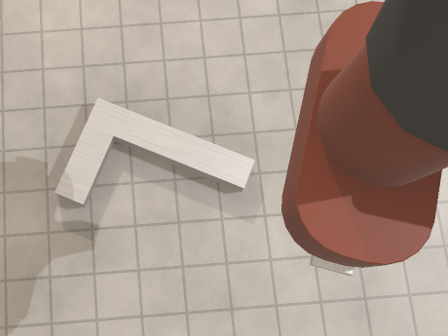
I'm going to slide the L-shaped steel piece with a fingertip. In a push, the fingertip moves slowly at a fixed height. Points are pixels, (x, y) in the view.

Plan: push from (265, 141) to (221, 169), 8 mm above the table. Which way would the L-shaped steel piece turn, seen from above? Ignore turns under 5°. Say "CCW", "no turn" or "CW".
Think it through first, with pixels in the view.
In the view, it goes mostly left.
The center of mass is at (143, 151).
The push's line passes below the center of mass.
Pushing left, below the center of mass, turns it clockwise.
Answer: CW
